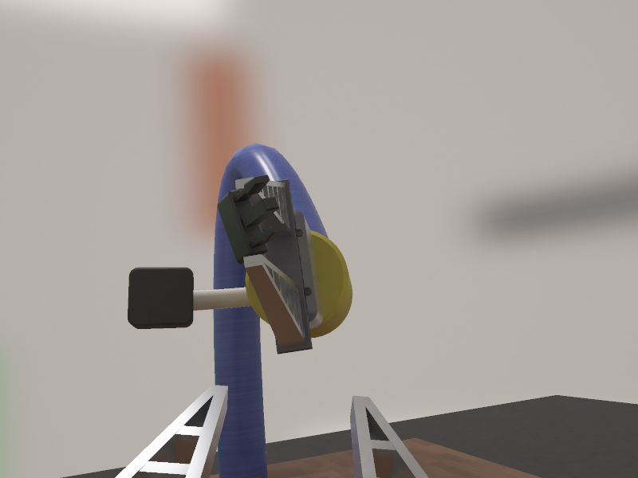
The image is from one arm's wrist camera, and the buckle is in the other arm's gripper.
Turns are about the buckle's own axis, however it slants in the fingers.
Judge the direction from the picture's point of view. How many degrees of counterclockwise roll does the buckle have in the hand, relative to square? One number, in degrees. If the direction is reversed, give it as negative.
14
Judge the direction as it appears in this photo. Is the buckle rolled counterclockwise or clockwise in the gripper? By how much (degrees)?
14 degrees counterclockwise
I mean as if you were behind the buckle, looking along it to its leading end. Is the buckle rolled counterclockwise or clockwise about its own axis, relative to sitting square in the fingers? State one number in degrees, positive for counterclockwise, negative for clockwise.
-14
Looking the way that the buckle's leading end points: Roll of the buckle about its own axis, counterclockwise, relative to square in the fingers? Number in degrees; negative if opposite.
-14
